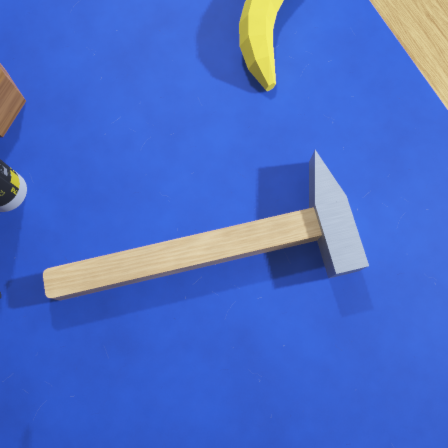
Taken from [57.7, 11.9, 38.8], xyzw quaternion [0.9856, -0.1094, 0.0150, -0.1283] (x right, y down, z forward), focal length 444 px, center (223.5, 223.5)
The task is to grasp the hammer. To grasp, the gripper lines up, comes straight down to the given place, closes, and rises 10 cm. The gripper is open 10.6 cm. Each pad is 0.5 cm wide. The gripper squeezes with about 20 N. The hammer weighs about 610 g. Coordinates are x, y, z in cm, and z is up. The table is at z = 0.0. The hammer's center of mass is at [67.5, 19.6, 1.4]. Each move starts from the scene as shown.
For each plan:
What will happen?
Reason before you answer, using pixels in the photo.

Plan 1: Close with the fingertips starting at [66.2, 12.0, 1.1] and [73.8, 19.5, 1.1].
Open fingertips: [322, 317] and [381, 214]
Their height above the table: 1.1 cm
Way in: clear.
The fingers overlap it by 1.7 cm from their tips.
They meet a corner or a slope.
That's too steep for friction to hold.
Answer: It slips out as the fingers close.

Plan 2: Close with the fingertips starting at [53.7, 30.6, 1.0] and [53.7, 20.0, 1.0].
Open fingertips: [136, 147] and [158, 257]
Their height above the table: 1.0 cm
Way in: a finger hits the hammer at [158, 254].
Answer: A finger hits the hammer on the way in.
